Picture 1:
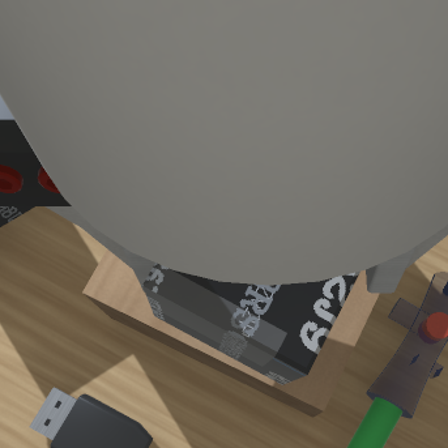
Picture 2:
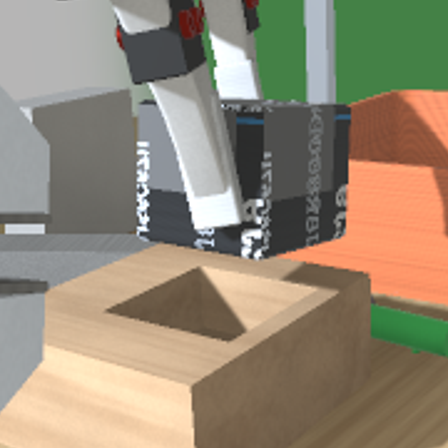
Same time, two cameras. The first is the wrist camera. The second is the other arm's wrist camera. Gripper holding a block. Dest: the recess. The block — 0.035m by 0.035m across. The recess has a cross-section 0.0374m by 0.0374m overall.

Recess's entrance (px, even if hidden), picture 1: (249, 277)
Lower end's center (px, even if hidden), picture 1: (252, 290)
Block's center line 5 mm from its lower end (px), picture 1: (254, 285)
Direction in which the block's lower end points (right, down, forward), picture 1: [-0.13, 0.11, 0.98]
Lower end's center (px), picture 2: (243, 239)
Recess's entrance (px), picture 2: (213, 299)
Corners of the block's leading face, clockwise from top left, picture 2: (143, 239), (231, 221), (340, 238), (259, 260)
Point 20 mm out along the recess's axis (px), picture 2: (208, 220)
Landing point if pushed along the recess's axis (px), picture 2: (246, 298)
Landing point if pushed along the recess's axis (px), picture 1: (252, 305)
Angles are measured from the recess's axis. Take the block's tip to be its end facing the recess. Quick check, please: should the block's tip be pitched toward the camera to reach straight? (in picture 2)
No
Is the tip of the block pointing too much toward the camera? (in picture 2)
Yes
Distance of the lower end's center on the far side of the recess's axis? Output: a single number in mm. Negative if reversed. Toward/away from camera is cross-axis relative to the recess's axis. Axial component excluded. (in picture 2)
-1
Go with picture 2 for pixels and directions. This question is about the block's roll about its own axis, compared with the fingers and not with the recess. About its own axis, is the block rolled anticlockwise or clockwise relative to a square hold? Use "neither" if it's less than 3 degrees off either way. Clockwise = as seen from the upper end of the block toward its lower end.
Clockwise
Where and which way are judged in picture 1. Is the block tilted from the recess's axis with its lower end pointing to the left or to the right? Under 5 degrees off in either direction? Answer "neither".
Left
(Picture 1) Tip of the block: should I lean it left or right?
Right.
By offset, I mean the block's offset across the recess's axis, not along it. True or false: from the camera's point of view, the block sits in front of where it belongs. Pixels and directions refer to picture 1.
True
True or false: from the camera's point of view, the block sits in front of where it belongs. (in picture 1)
True
